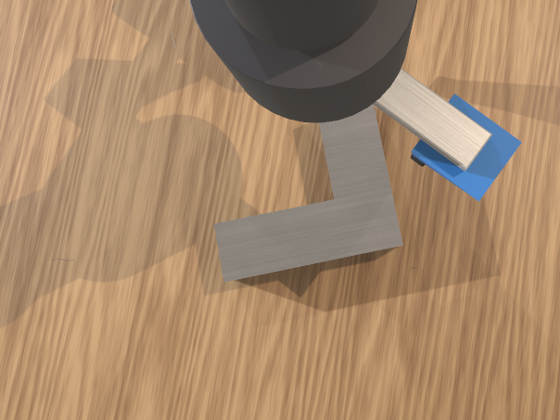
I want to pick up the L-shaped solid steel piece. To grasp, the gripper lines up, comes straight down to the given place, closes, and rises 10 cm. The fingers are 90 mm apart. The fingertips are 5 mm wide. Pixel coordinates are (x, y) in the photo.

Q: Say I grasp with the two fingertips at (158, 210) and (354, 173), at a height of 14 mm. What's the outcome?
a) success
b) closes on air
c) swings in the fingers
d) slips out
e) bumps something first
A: e
